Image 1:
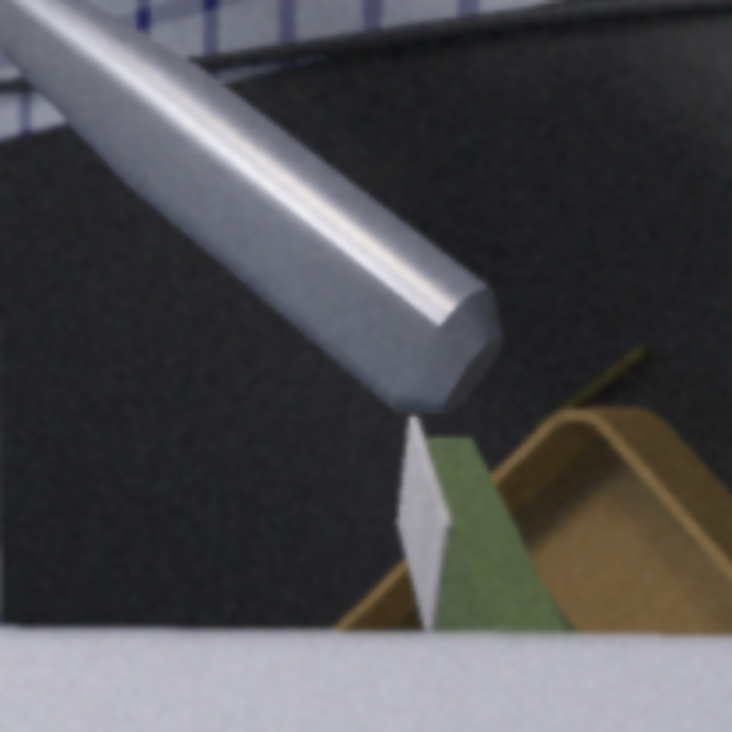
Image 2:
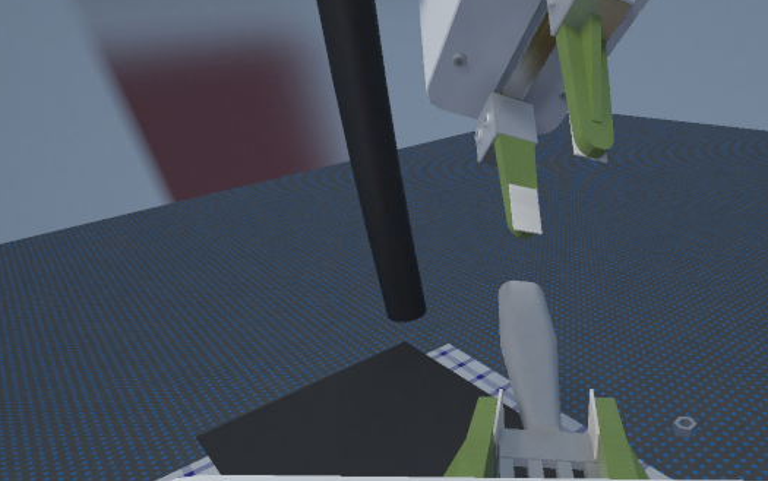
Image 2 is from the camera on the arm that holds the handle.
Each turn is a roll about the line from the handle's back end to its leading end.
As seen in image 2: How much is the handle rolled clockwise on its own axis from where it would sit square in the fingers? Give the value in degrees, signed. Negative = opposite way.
+7

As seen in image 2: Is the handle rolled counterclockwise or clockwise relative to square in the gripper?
clockwise

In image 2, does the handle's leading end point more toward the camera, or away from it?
away

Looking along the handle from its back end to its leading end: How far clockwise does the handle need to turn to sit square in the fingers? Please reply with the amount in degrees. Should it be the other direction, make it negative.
-7

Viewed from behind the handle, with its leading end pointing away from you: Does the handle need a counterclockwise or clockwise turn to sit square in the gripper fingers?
counterclockwise
